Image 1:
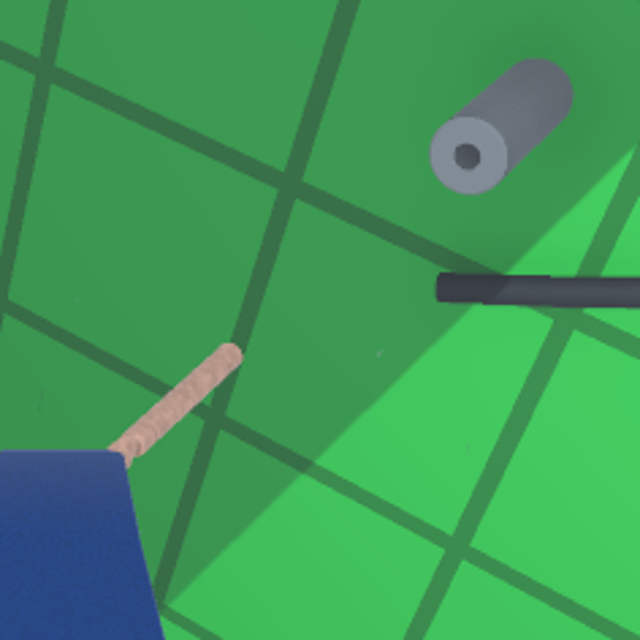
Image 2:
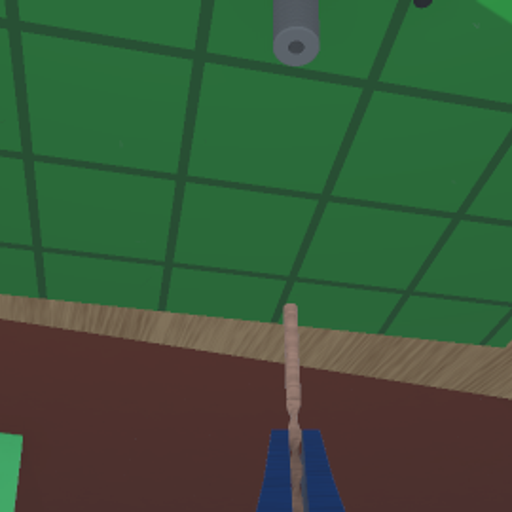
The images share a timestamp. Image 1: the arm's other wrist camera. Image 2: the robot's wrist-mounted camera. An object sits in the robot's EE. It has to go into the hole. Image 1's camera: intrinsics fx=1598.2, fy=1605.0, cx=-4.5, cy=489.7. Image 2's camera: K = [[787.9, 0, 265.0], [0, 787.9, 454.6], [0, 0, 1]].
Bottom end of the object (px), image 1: x=232, y=353
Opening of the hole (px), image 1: x=466, y=157
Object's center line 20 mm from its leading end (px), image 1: x=145, y=432
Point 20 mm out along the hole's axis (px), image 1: x=415, y=203
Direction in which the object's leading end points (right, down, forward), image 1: [0.56, -0.48, 0.67]
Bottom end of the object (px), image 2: x=290, y=305
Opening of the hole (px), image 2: x=296, y=48
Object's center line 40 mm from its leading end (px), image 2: x=296, y=477
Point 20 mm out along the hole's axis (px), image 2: x=297, y=108
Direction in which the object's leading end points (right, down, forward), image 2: [-0.02, -0.93, 0.37]
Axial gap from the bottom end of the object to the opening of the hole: 7.65 cm
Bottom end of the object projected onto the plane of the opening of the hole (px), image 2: x=286, y=47
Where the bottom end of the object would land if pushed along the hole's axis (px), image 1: x=470, y=141

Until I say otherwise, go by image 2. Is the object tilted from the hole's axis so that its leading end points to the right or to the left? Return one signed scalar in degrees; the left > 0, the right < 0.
1
